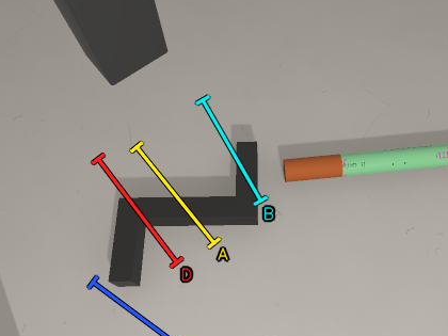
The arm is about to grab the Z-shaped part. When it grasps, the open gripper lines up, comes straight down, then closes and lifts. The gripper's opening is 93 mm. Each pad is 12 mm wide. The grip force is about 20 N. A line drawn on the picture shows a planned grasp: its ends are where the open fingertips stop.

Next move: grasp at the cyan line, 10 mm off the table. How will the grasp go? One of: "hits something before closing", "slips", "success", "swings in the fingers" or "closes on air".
hits something before closing
